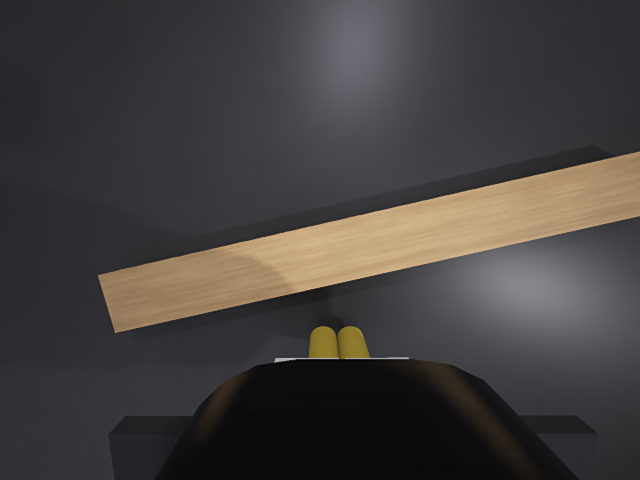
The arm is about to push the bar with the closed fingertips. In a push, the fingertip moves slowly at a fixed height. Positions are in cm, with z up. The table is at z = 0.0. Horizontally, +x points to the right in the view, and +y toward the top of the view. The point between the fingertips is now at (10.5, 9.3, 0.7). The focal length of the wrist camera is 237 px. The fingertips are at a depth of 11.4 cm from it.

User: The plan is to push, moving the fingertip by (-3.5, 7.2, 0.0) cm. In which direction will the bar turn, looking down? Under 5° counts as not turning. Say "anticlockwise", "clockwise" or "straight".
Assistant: clockwise
